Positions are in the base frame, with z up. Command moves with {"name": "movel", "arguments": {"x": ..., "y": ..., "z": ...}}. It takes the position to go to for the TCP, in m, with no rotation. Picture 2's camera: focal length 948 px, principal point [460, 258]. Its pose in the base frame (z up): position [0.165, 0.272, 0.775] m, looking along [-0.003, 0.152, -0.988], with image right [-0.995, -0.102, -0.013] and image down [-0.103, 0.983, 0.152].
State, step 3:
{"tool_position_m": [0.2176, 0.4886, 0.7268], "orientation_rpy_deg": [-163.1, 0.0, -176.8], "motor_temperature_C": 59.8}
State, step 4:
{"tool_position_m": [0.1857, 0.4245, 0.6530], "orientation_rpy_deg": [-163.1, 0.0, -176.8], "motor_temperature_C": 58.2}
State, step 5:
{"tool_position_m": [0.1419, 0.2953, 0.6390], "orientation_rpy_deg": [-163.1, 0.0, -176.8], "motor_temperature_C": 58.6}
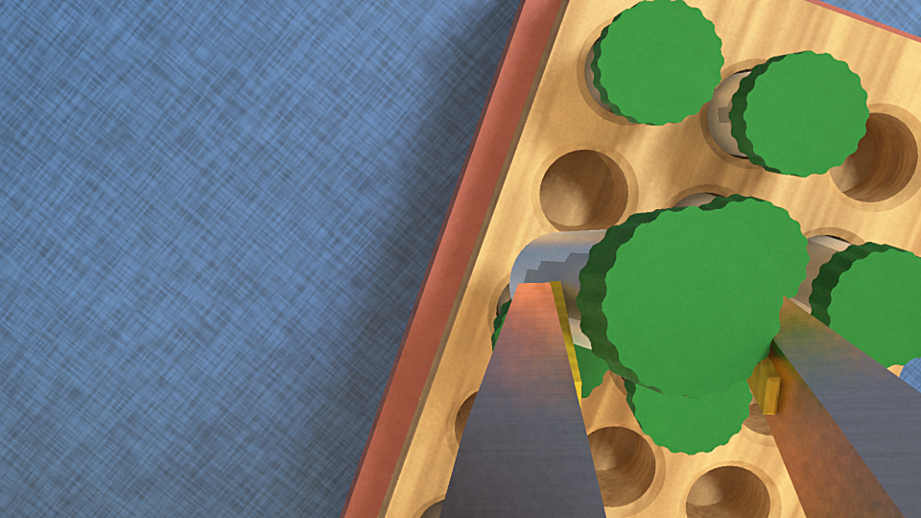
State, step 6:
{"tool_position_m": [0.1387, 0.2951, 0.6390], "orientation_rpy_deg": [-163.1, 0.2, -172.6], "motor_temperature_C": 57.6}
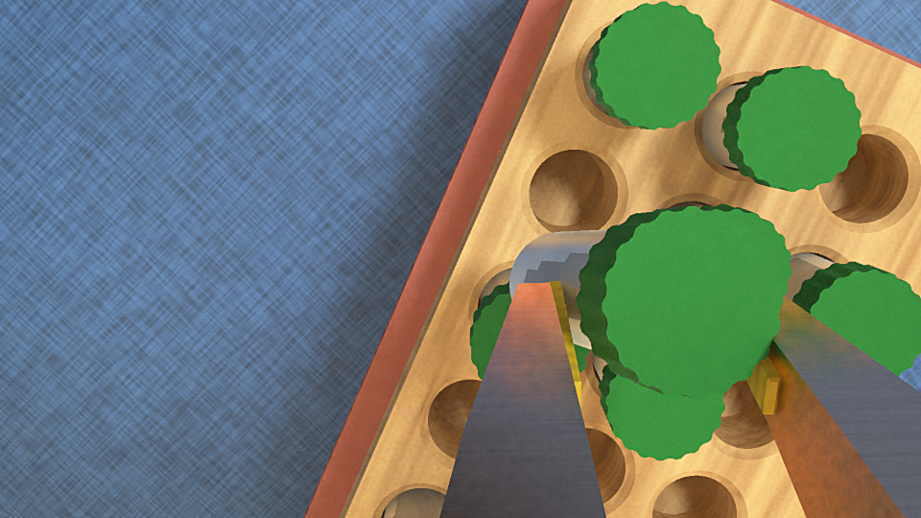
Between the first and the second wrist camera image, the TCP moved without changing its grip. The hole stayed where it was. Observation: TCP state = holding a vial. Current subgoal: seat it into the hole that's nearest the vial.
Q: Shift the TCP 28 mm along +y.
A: {"name": "movel", "arguments": {"x": 0.1387, "y": 0.3231, "z": 0.6390}}
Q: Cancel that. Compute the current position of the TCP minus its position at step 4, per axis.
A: [-0.0470, -0.1294, -0.0140]
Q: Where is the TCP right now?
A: [0.1387, 0.2951, 0.6390]
